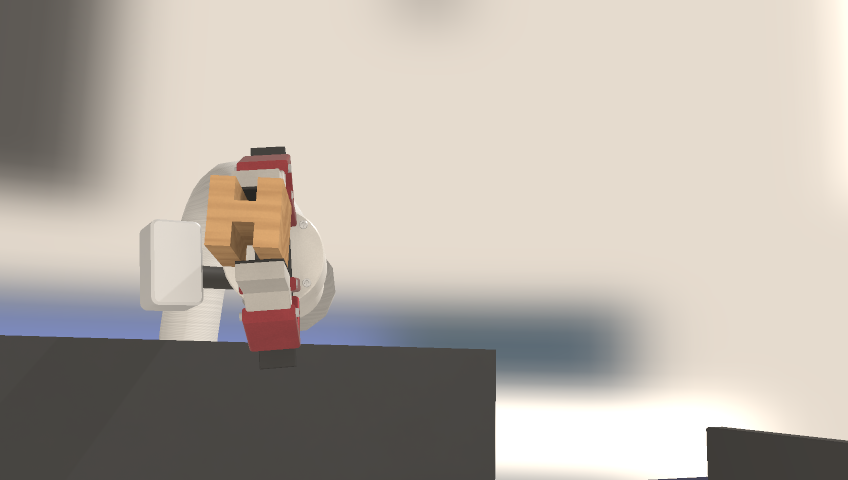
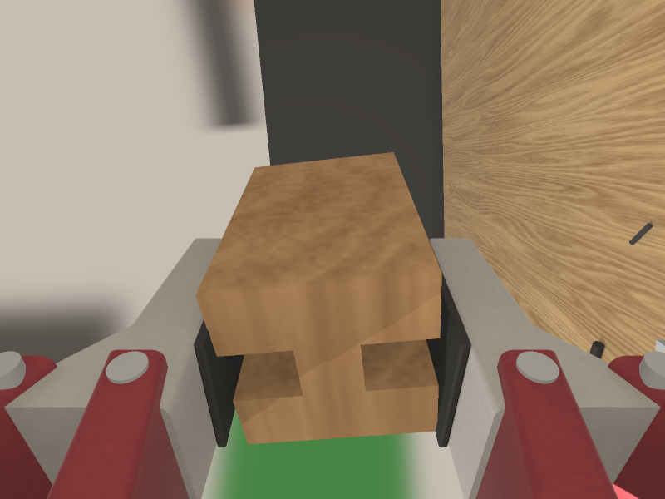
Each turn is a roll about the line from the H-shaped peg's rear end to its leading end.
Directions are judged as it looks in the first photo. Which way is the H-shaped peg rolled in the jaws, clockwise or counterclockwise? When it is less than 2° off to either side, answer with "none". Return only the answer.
Clockwise
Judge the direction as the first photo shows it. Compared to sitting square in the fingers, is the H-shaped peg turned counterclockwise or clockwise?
Clockwise
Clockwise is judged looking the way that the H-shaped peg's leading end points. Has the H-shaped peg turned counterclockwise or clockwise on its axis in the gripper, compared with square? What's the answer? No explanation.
Counterclockwise
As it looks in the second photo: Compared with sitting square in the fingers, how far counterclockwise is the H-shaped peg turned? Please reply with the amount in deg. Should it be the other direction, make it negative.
6
